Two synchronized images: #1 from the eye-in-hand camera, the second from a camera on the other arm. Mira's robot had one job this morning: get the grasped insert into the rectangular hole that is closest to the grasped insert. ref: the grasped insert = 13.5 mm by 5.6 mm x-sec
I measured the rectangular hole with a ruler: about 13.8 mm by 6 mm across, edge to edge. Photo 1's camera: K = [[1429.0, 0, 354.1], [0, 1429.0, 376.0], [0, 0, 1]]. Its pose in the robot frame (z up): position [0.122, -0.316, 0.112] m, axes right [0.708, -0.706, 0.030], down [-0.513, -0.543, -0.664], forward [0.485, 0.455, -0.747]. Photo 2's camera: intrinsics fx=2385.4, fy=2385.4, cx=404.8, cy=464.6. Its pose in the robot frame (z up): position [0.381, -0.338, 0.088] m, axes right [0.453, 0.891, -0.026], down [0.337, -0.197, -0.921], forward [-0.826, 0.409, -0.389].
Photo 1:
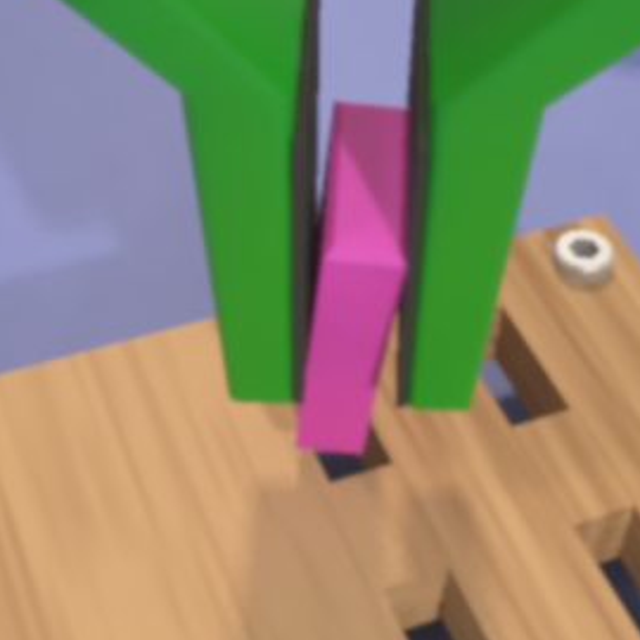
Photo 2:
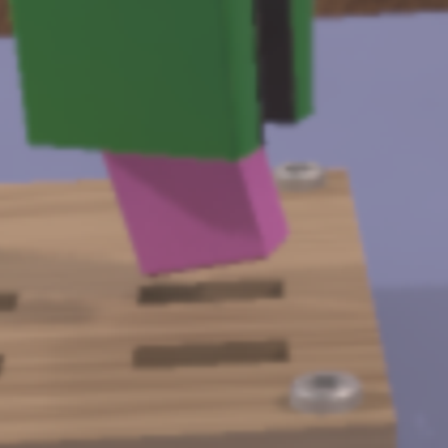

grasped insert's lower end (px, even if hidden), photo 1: [332, 384]
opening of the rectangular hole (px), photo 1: [331, 415]
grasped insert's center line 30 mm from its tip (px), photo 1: [369, 180]
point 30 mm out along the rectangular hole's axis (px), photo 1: [339, 150]
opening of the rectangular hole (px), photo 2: [210, 291]
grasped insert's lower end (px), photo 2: [217, 259]
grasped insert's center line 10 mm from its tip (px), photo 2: [185, 160]
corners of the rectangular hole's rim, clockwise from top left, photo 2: [138, 285], [282, 278], [284, 298], [137, 305]
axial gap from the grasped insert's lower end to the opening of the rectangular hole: 3 mm
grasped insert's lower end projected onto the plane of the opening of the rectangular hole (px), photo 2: [219, 292]
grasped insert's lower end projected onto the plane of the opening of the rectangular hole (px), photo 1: [331, 408]

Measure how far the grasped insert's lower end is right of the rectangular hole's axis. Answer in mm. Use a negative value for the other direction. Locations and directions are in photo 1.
0

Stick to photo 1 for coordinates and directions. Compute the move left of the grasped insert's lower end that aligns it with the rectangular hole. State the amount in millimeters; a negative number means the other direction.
0

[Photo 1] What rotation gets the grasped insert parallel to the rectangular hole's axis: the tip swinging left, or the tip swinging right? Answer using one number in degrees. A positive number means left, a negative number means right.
-4

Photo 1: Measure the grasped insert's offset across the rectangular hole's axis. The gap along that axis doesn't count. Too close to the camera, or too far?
Too far.

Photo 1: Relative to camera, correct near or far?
Near

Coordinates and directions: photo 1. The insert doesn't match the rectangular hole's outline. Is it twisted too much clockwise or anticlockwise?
clockwise

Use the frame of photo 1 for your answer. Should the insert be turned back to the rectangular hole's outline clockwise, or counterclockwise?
counterclockwise

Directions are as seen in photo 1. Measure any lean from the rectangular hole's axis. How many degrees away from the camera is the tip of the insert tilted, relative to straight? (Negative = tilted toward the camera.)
13°

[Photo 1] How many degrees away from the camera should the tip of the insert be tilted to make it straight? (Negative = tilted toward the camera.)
-13°

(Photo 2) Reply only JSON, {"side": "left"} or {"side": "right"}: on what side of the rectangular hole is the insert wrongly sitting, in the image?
{"side": "right"}

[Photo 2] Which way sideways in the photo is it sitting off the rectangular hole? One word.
right
